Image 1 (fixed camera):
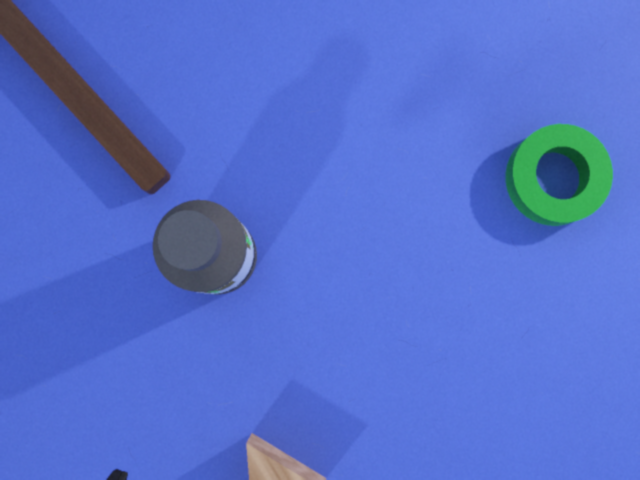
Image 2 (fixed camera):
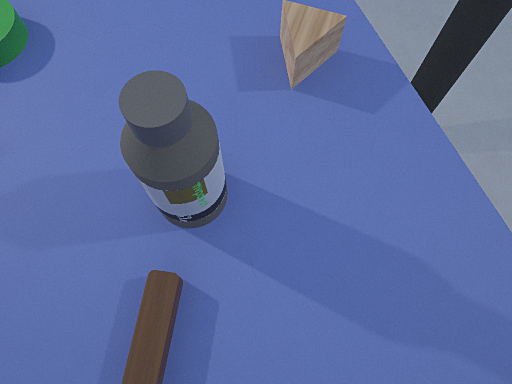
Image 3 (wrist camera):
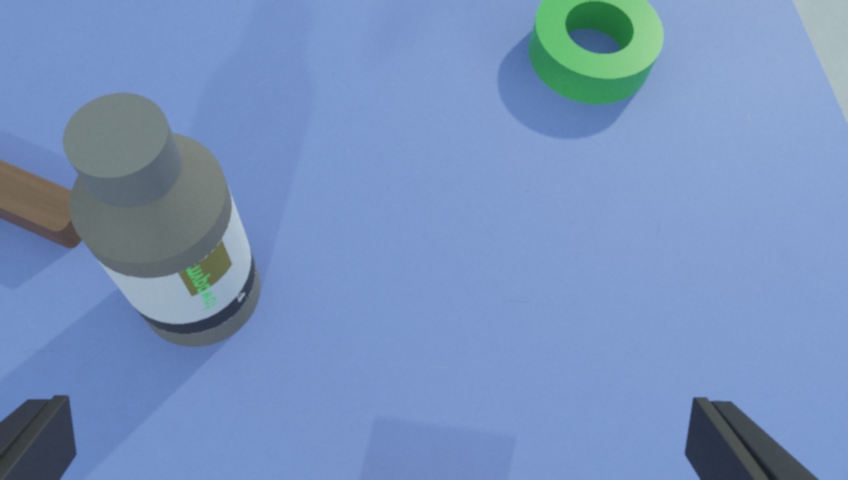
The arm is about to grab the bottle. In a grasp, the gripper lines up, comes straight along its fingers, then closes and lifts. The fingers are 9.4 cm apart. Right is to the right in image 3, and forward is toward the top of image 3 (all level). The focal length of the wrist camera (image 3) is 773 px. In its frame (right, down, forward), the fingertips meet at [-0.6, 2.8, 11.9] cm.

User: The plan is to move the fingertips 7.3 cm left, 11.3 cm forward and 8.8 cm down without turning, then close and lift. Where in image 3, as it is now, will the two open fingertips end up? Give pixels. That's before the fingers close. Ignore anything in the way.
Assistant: [10, 128] and [310, 133]

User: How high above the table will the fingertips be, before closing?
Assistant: 8.2 cm

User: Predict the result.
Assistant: It's held firmly, and lifts cleanly.
